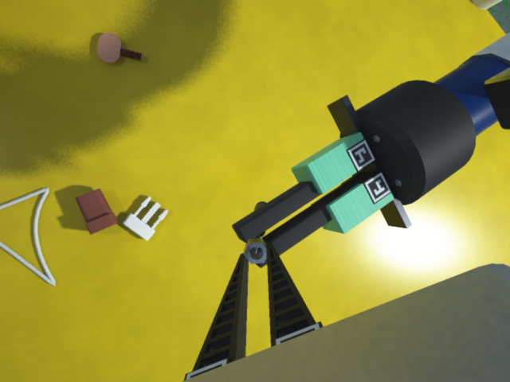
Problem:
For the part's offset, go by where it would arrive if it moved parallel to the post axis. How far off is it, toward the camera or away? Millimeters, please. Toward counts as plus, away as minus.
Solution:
+4.3 mm
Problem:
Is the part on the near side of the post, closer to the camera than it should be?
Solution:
Yes
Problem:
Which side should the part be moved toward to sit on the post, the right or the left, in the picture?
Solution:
left
